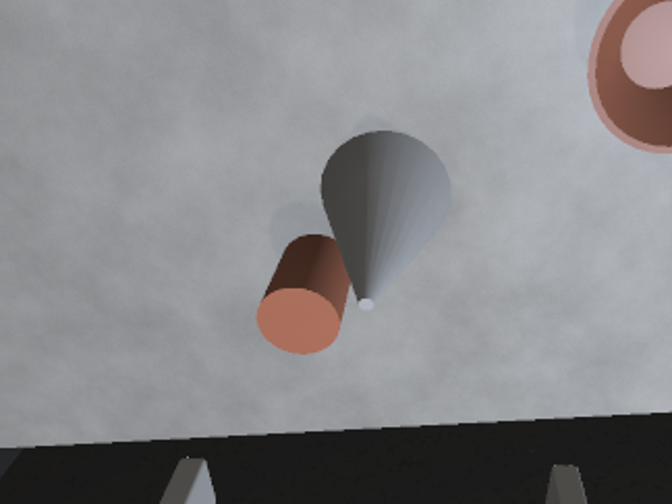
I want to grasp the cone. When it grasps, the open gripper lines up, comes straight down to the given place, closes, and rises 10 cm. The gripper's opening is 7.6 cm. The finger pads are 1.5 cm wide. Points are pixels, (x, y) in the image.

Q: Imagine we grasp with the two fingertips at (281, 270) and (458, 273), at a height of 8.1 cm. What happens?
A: It's held firmly, and lifts cleanly.
